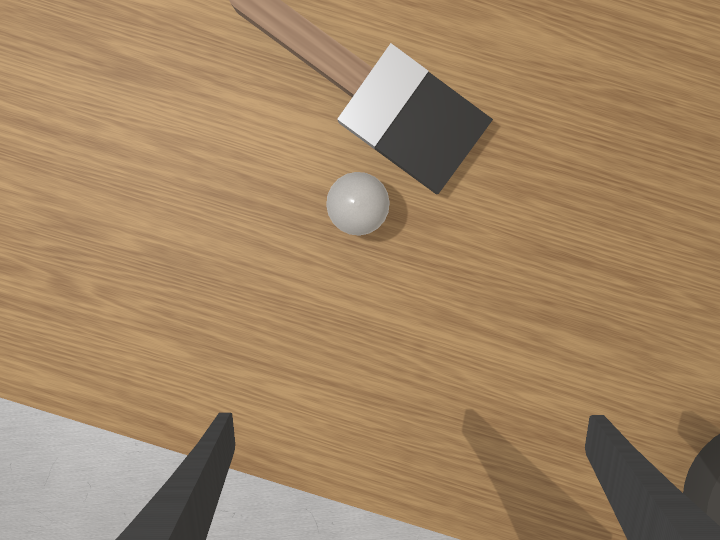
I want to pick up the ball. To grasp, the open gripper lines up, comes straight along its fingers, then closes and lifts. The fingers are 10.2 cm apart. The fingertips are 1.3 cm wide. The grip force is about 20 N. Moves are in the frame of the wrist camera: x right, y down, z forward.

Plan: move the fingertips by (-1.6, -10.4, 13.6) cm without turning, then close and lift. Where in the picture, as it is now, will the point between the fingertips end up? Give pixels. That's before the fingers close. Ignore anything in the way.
(357, 161)

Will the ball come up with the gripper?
No
